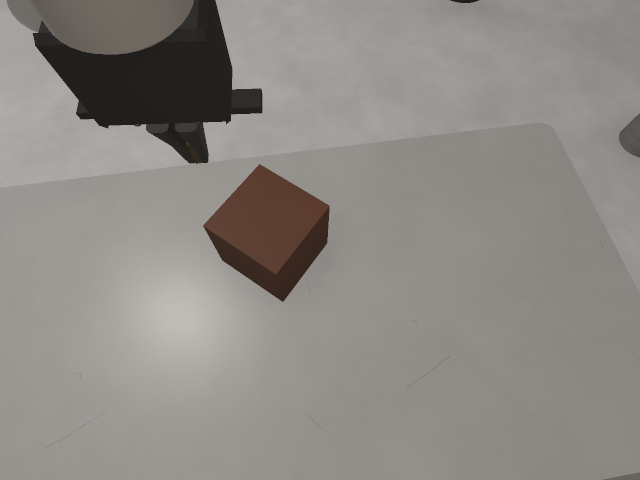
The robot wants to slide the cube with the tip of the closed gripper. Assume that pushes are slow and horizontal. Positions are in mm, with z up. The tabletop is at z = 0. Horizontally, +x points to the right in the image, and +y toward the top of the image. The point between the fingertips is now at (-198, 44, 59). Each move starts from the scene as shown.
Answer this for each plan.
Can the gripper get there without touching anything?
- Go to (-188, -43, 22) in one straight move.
No.
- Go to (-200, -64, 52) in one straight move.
Yes.
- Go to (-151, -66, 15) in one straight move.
No.
